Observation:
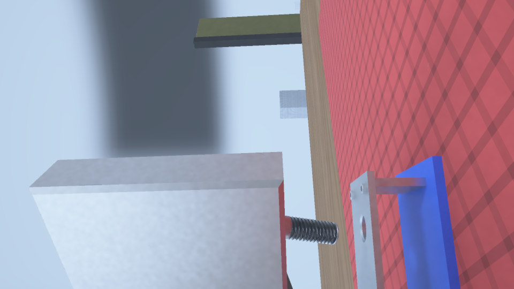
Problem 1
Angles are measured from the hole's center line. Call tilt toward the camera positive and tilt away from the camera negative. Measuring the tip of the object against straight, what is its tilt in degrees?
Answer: -19°

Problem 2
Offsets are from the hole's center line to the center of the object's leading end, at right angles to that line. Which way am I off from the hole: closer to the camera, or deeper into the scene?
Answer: Closer to the camera.

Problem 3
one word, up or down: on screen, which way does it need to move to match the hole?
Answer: up

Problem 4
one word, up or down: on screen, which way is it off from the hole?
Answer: down

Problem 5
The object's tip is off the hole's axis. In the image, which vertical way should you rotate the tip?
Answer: Up

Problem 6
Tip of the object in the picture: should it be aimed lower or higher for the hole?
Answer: higher

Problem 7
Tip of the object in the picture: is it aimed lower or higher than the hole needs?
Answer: lower
